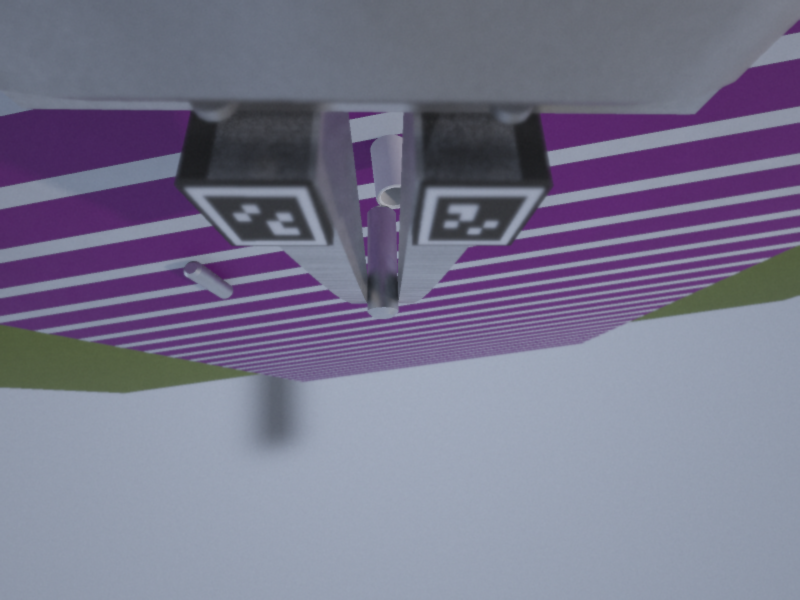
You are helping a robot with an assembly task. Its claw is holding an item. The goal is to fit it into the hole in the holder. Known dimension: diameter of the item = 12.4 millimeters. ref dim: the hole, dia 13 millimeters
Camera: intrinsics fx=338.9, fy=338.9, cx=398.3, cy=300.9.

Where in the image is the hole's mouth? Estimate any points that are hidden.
[395, 197]
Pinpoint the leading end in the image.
[381, 210]
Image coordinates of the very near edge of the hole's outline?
[395, 188]
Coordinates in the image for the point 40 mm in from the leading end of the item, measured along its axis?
[382, 297]
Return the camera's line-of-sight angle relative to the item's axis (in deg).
58.1°
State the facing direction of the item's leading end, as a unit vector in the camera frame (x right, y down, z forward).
[-0.03, -0.96, 0.29]
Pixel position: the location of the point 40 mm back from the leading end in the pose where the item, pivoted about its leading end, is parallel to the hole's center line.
[392, 296]
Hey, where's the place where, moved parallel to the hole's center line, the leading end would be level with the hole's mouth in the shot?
[380, 203]
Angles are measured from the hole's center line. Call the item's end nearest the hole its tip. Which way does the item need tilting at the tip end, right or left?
Left
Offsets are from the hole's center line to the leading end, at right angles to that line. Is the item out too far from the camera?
Yes
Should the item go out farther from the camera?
No
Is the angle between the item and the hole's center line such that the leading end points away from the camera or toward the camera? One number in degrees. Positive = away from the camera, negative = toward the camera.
-1.1
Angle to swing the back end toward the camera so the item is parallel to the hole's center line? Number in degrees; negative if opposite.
1.1
